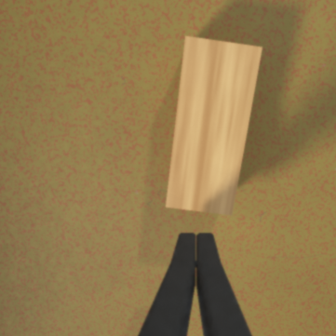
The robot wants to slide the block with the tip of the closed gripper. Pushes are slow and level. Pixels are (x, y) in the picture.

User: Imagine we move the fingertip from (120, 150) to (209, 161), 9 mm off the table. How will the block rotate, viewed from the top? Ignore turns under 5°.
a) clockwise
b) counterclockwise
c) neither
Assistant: b
